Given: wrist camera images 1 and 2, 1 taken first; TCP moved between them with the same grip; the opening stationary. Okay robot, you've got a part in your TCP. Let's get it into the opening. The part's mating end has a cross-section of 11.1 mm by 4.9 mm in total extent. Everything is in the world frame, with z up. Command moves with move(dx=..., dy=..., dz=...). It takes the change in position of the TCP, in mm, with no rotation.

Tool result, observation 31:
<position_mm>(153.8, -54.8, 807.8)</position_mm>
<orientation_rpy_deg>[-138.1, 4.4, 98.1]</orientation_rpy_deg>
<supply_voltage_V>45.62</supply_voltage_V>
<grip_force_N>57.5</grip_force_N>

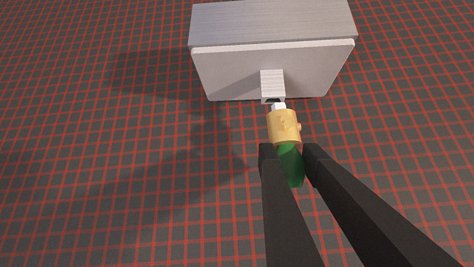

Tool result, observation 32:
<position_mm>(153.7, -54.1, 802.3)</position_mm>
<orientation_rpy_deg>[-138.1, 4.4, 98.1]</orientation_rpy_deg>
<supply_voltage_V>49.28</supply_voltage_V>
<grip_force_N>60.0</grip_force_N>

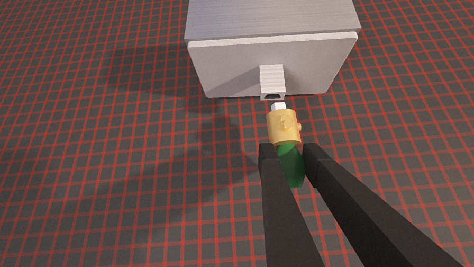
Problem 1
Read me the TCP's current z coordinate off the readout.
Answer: 802.3
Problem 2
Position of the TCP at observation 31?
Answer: (153.8, -54.8, 807.8)
